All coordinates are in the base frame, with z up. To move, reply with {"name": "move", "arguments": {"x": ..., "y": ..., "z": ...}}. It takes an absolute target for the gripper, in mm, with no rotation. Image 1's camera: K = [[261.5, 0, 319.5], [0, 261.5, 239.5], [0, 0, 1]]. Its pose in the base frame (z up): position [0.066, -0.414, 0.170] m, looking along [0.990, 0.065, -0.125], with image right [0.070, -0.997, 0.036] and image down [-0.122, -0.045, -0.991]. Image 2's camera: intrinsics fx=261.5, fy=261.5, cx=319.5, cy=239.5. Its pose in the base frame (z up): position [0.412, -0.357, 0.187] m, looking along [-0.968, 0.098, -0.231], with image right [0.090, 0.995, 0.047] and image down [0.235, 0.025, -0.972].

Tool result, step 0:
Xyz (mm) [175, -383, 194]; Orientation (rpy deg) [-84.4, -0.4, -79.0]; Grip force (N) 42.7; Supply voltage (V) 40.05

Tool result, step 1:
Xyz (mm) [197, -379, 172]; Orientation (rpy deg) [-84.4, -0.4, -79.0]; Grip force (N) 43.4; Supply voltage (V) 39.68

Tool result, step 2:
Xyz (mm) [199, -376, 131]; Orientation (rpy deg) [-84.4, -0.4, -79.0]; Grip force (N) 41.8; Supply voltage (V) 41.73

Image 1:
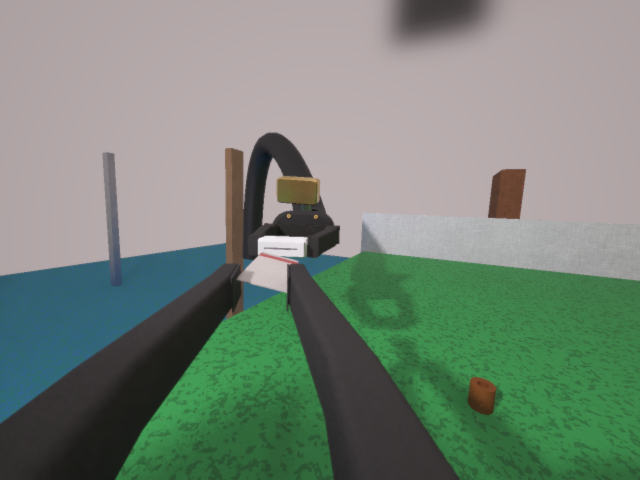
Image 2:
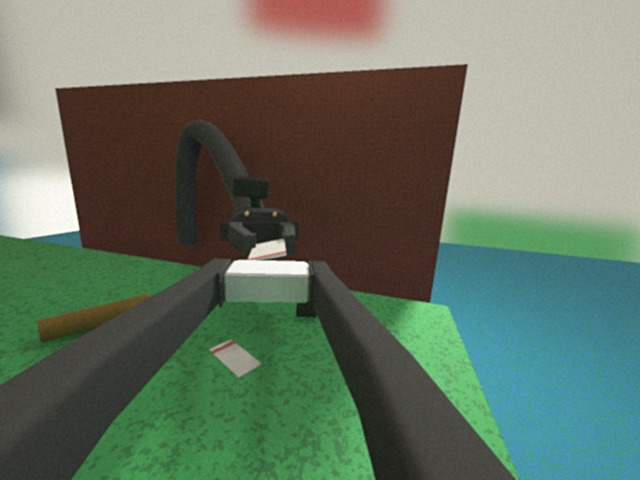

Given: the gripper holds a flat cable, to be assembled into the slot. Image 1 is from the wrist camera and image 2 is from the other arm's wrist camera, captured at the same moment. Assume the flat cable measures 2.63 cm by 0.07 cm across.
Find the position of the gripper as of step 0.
[175, -383, 194]

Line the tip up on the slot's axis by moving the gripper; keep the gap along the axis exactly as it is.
{"name": "move", "arguments": {"x": 199, "y": -370, "z": 132}}
